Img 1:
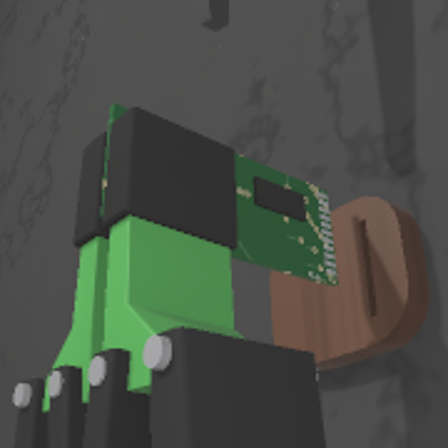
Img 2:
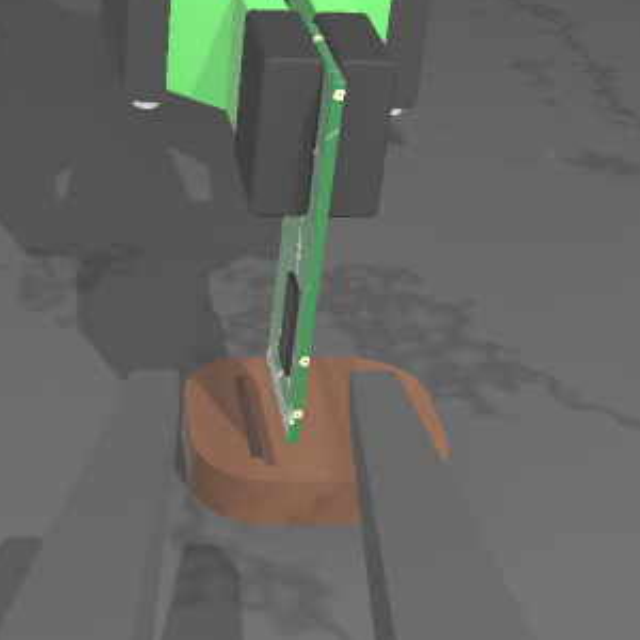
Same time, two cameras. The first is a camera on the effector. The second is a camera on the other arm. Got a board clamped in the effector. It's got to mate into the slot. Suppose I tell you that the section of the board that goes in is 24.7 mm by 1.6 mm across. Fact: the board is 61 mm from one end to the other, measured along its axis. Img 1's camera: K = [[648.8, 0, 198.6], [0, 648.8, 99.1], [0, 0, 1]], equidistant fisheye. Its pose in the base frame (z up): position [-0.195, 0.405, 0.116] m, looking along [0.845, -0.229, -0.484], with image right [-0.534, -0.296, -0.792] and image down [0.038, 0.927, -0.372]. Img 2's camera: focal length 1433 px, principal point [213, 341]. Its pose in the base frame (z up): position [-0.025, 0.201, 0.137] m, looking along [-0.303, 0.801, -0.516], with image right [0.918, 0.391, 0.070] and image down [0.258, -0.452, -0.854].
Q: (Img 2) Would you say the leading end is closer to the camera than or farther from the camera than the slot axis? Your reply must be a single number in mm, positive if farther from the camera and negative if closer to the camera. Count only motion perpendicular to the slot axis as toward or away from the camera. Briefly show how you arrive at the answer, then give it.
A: Img 2: leading end at [281, 401], slot at [248, 415]
Img 1: leading end at [330, 237], slot at [368, 266]
Let g be the gap along the axis, d the offset away from img 2's camera, and s the offset to the right in img 2
s ≈ 5.4 mm
In img 2 it looks 2.8 mm out along the axis: 0.83 g + 0.56 d - 0.01 s = 2.8
In img 1 it looks -3.9 mm across the axis (down is positive): 0.92 d + 0.39 s = -3.9
Solving: g = 7.8 mm, d = -6.5 mm
Answer: -6.5
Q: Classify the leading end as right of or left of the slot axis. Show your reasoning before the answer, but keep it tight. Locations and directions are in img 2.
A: Leading end at [281, 401], slot at [248, 415]
Gap along the axis ≈ 7.8 mm
Pushed straight in, it lands at [277, 440]
Its miss has a component of 31.7 px right
Scale that way ≈ 5.85 px/mm
Offset = 31.7 / 5.85 = 5.4 mm
Answer: right
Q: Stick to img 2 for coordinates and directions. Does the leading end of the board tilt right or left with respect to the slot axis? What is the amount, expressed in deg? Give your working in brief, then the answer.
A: Leading end at [281, 401]
50 mm back along its center line: [316, 120]
If it were straight, that would be at [313, 121]
The difference has a component of 2.7 px right
At about 6.74 px/mm, that's 2.7 / 6.74 = 0.4 mm
Its back end leans asin(0.4 / 50) = 0° that way
Answer: 0 degrees
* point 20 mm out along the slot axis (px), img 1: [310, 247]
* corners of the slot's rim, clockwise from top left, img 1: [359, 221], [365, 218], [377, 315], [371, 317]
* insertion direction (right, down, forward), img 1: [0.79, 0.37, 0.48]
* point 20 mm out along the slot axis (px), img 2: [258, 315]
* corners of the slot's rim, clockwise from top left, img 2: [234, 376], [244, 376], [263, 458], [251, 458]
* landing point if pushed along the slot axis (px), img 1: [351, 245]
